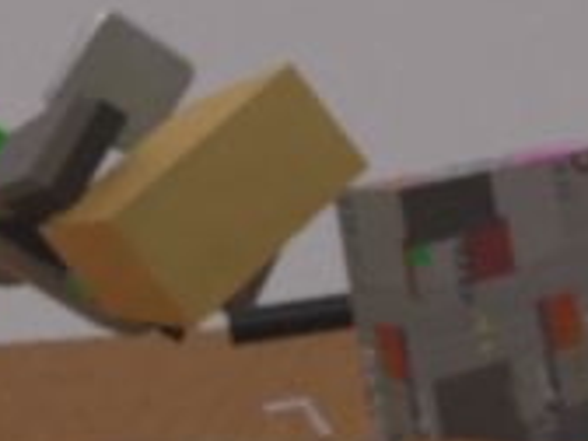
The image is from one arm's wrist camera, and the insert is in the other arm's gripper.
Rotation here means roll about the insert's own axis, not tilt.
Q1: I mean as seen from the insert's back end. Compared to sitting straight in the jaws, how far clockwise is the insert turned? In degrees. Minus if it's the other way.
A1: -20
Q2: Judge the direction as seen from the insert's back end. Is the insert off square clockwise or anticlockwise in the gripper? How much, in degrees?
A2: anticlockwise, 20°
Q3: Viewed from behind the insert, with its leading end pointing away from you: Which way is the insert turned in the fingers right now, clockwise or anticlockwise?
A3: anticlockwise
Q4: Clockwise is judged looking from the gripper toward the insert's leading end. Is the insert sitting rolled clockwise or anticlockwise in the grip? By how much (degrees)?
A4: anticlockwise, 20°
